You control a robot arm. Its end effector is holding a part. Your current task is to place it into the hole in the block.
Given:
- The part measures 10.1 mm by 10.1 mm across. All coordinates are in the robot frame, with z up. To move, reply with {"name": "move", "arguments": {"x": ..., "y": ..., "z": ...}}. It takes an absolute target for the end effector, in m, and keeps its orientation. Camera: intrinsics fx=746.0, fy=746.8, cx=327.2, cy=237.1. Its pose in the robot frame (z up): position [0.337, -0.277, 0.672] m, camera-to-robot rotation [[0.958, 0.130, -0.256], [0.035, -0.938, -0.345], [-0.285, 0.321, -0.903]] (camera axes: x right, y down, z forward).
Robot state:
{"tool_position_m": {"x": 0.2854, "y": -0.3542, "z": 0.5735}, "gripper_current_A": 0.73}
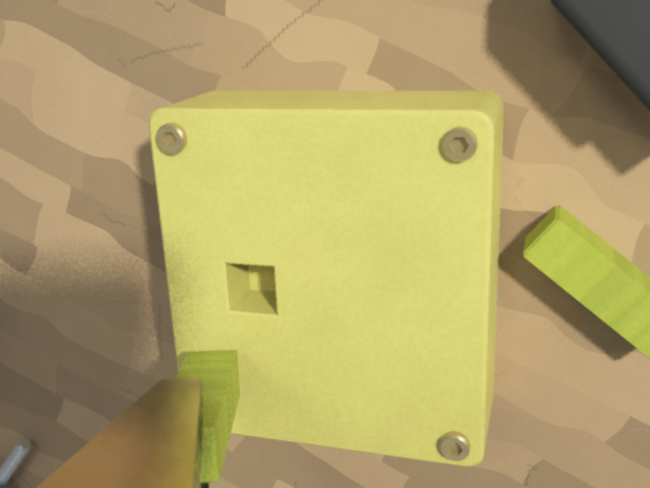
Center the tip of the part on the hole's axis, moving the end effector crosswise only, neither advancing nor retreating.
{"name": "move", "arguments": {"x": 0.2917, "y": -0.3364, "z": 0.5735}}
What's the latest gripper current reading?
0.73 A
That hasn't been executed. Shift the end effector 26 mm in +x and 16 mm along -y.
{"name": "move", "arguments": {"x": 0.3114, "y": -0.3702, "z": 0.5735}}
